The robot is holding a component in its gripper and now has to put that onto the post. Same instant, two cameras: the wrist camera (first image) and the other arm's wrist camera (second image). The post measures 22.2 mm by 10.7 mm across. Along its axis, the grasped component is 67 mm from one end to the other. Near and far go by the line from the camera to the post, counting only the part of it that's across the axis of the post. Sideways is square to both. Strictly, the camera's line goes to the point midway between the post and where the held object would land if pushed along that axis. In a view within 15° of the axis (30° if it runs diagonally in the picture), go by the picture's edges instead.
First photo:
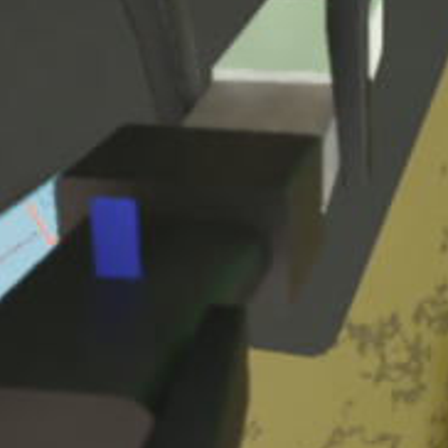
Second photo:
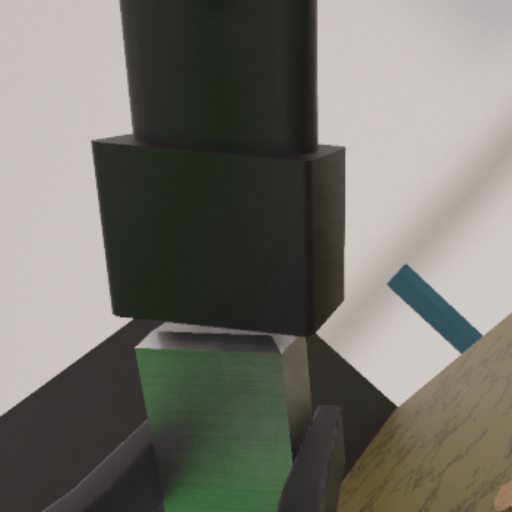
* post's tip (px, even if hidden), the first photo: [245, 180]
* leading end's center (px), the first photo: [223, 186]
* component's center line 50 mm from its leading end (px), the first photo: [95, 345]
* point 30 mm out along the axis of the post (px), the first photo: [203, 263]
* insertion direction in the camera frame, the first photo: [-0.03, -0.36, 0.93]
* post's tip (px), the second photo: [221, 325]
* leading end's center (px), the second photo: [235, 307]
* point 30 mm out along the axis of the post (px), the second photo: [193, 117]
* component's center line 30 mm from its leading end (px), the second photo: [223, 94]
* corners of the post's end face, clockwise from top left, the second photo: [152, 330], [174, 316], [287, 320], [271, 335]
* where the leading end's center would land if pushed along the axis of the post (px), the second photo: [237, 326]
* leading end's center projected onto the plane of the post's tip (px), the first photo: [227, 179]
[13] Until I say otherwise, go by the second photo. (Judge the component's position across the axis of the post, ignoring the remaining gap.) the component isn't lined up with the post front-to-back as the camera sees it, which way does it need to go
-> back, away from the camera
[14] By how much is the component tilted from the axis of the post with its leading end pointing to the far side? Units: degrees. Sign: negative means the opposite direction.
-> 2
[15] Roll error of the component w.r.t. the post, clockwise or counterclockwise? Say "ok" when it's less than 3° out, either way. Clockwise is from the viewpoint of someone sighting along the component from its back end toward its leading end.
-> ok
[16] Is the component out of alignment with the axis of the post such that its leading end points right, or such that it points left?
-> left
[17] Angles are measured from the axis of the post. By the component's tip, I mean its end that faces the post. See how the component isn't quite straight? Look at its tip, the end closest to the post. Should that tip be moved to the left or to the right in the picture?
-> Right
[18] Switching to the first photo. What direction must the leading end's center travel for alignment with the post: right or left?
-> right
